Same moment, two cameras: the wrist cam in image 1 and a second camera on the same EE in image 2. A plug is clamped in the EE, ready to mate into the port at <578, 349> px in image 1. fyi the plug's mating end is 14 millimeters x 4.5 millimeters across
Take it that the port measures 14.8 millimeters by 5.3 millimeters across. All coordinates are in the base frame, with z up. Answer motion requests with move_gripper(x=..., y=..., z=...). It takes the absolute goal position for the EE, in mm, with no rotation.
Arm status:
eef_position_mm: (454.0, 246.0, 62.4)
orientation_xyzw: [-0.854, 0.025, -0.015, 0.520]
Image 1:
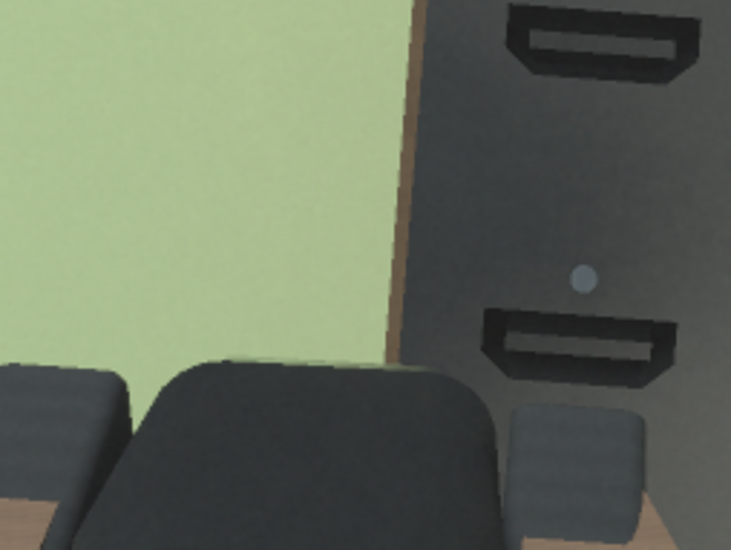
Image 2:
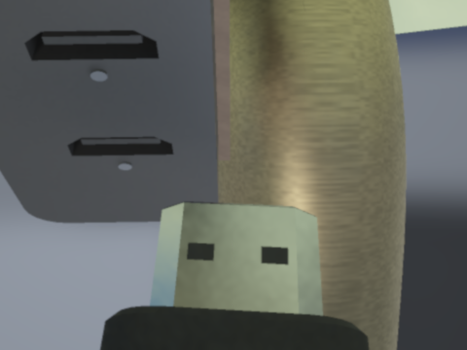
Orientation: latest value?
[-0.854, 0.025, -0.015, 0.520]
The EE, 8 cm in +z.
move_gripper(x=454.0, y=246.0, z=142.4)
